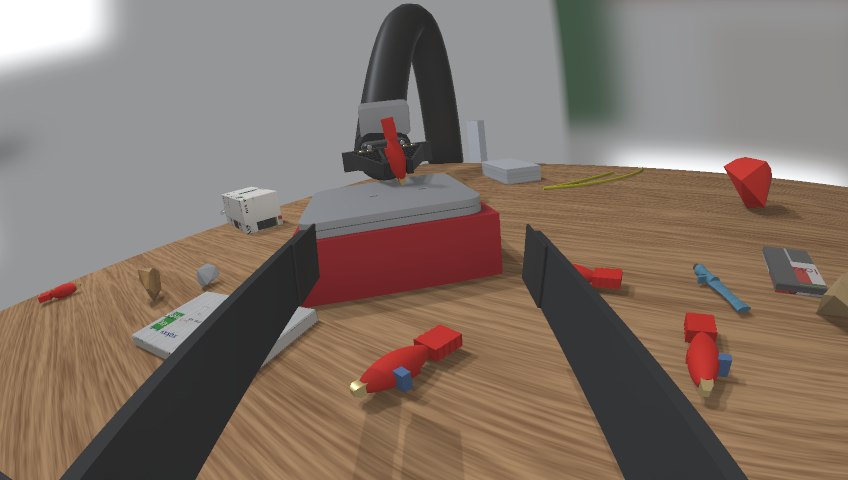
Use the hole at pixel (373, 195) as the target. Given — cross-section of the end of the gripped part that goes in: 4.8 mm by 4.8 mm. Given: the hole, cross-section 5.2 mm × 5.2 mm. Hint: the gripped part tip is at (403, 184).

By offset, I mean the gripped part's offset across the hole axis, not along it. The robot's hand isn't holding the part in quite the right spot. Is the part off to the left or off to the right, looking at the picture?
It's off to the right.

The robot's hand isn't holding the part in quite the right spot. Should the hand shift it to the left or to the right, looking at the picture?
It should shift it to the left.

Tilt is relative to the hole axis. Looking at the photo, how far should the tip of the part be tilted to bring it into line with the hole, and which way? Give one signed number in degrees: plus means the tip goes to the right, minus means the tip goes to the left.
-6°

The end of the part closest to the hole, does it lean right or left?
It leans right.

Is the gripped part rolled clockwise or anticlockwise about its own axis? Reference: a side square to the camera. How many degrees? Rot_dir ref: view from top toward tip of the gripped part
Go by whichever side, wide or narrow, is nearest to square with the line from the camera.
Unclear from this view: somewhere between 44° clockwise and 30° anticlockwise. A closer look or another angle would help.

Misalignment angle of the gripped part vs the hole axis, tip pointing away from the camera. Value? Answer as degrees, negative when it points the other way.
0

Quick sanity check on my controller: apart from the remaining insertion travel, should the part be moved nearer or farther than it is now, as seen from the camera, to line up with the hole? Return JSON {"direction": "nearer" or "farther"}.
{"direction": "nearer"}

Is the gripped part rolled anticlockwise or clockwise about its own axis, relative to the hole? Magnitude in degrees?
Unclear from this view: somewhere between 26° clockwise and 48° anticlockwise. I'd look again from closer, or from another side.

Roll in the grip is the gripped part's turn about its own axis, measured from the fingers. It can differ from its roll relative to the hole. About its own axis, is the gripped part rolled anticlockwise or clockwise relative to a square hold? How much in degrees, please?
Hard to tell from this view: probably between 15° clockwise and 59° anticlockwise. I'd look again from closer, or from another side.

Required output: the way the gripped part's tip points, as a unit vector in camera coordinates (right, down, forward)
[0.23, 0.92, 0.31]

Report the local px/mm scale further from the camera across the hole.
0.3

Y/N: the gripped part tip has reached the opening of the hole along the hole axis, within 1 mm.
yes

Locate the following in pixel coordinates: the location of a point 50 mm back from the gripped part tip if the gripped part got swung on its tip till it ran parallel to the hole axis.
(394, 119)

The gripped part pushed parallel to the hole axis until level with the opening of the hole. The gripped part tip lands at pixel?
(403, 185)
